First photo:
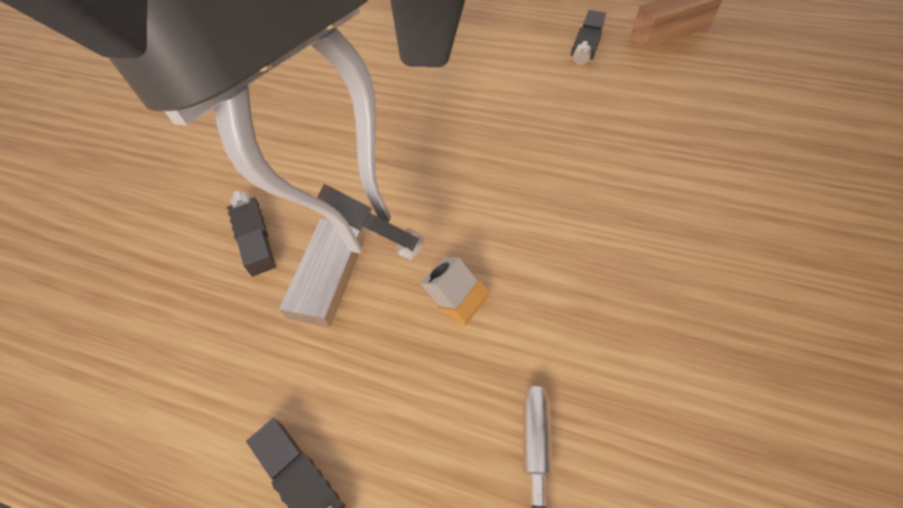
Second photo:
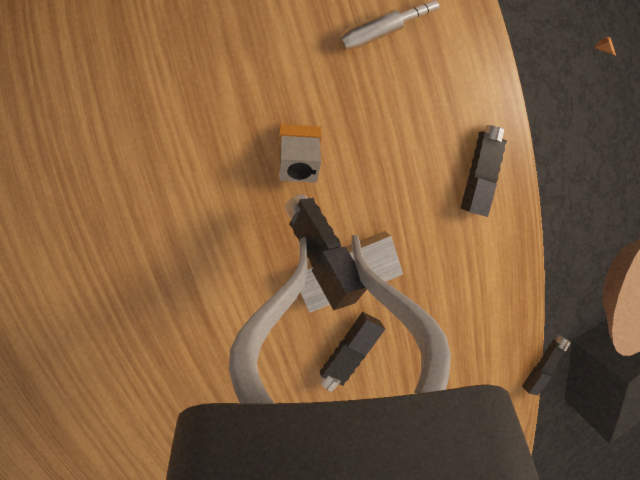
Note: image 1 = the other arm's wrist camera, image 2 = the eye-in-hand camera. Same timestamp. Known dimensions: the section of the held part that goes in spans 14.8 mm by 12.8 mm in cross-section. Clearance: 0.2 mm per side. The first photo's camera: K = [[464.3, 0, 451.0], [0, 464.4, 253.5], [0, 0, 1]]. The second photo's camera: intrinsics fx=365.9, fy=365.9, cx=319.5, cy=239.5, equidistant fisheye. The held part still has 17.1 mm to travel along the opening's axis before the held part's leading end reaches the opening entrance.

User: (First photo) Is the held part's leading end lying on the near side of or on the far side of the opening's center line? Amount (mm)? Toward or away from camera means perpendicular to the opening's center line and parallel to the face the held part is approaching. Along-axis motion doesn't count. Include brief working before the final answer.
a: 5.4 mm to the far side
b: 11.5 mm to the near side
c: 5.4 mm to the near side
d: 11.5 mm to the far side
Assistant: The first photo: tip at (417, 245), opening at (439, 270)
The second photo: tip at (296, 203), opening at (299, 171)
Let g be the gap along the axis, d the offset away from the first photo's camera, and s the offset to the right in the first photo
s ≈ -0.7 mm
In the first photo it looks 17.8 mm out along the axis: 0.92 g + 0.39 d = 17.8
In the second photo it looks -2.1 mm across the axis (right is positive): -0.5 d - 0.87 s = -2.1
Solving: g = 17.1 mm, d = 5.4 mm
Answer: a

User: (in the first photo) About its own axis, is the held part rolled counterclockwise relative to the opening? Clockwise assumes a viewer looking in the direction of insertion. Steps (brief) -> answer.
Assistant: Across its tip, its midline runs from (411, 257) to (423, 233)
Matched to the opening, that would run from (412, 257) to (421, 233)
So it's rolled about 14° clockwise
Answer: no

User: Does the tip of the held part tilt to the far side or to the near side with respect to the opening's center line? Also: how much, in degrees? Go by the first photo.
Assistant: 12° to the far side
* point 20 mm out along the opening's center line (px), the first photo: (417, 243)
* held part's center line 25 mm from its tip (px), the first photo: (378, 225)
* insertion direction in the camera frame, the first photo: [0.57, 0.73, 0.38]
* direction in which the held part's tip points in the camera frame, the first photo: [0.75, 0.39, 0.54]
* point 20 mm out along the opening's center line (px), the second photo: (300, 201)
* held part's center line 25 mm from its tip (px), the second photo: (318, 241)
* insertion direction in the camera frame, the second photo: [-0.05, -0.84, 0.54]
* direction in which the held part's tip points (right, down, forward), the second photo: [-0.45, -0.77, 0.46]
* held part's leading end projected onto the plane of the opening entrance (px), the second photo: (295, 177)
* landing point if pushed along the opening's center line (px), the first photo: (436, 268)

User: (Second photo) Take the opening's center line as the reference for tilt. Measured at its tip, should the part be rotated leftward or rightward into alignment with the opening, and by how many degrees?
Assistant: Rightward, 24°
